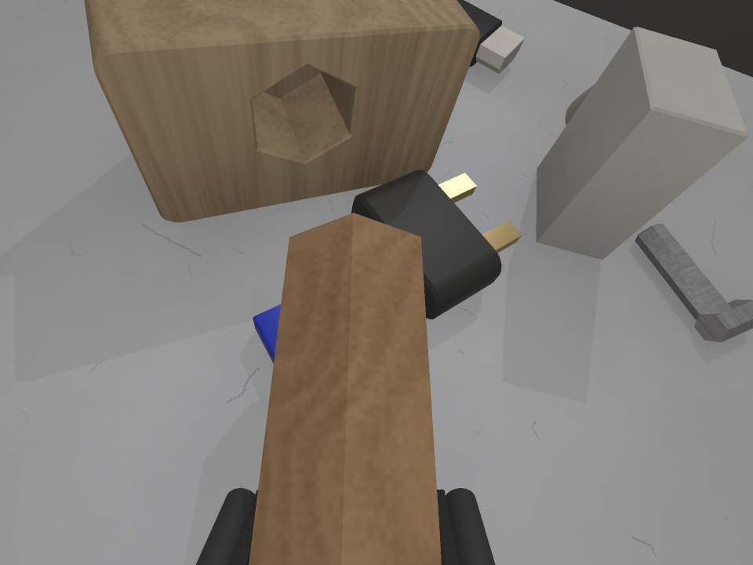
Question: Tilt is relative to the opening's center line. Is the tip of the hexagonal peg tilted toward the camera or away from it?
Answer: away
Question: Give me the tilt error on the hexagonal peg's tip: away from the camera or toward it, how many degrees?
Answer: Away from the camera, 7°
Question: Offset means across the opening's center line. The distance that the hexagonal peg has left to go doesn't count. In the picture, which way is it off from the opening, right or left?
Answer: left
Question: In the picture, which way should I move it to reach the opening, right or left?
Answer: right
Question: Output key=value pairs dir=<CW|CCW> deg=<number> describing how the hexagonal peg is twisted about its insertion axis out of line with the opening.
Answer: dir=CCW deg=9
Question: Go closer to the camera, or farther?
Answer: Farther.
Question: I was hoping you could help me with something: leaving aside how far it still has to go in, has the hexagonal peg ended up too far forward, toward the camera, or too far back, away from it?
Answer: forward
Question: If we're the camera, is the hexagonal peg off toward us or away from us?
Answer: toward us
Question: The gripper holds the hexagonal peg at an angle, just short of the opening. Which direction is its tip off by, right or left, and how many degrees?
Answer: Right, 20 degrees
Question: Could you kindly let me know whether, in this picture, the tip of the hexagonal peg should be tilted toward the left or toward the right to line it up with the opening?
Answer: The tip should be tilted toward the left.
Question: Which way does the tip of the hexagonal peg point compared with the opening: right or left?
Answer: Right
